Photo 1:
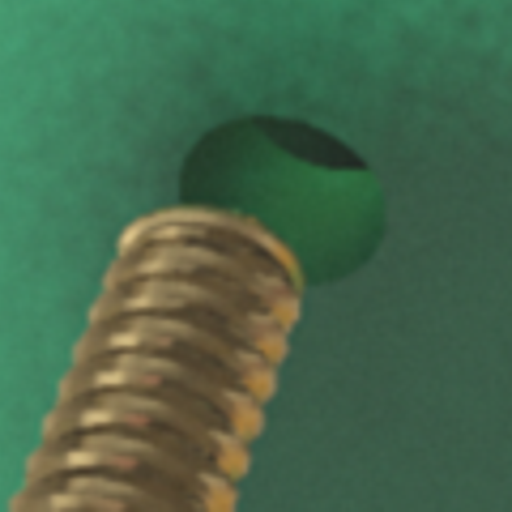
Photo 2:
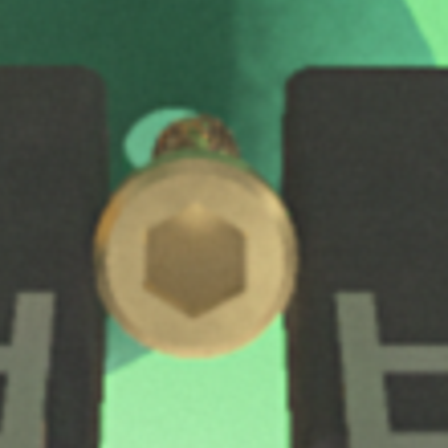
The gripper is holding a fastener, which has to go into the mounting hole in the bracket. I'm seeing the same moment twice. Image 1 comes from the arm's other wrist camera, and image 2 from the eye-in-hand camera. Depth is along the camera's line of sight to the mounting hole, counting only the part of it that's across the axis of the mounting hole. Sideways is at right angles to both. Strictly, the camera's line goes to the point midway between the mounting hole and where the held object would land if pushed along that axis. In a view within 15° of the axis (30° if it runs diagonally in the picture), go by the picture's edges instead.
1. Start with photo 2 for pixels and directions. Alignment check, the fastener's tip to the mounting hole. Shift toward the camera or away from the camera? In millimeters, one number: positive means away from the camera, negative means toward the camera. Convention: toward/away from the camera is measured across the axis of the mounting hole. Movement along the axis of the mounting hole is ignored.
0.6

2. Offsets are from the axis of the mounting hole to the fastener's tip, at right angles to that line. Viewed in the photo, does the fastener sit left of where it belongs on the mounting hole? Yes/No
No

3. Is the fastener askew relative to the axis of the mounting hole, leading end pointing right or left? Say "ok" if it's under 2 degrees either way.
ok

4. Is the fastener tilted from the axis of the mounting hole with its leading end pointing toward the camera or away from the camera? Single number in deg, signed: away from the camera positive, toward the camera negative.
11

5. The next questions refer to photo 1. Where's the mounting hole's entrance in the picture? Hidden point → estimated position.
(282, 202)

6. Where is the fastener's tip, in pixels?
(216, 260)

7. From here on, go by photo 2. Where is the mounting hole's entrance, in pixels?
(173, 158)

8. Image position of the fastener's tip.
(195, 158)

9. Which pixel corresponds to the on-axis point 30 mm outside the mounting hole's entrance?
(183, 323)

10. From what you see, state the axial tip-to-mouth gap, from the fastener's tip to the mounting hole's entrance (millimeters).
2.2 mm

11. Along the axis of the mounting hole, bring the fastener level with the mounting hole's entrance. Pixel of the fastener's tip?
(194, 148)

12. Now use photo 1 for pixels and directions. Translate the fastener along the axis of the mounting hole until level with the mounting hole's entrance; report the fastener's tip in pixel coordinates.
(239, 211)

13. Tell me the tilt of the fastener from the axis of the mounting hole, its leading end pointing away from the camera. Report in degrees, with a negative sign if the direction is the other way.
-10

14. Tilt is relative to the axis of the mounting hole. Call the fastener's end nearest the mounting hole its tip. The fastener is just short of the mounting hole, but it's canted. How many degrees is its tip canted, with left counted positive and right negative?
+5°

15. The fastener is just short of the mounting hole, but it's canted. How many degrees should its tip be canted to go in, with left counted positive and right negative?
-5°
